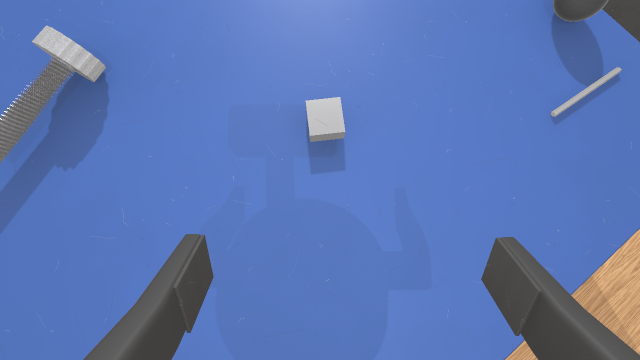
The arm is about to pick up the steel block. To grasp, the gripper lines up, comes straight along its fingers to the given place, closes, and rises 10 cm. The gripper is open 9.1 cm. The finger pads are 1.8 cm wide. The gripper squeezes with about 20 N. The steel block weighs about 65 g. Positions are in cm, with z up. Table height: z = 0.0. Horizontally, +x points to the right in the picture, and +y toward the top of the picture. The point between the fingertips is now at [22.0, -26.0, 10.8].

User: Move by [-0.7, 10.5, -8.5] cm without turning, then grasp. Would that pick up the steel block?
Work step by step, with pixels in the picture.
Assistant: Open fingertips: [254, 90] and [390, 91]
Their height above the table: 2.3 cm
Way in: clear.
Between the pads: nothing. They close 0.5 cm short of it.
Answer: No.
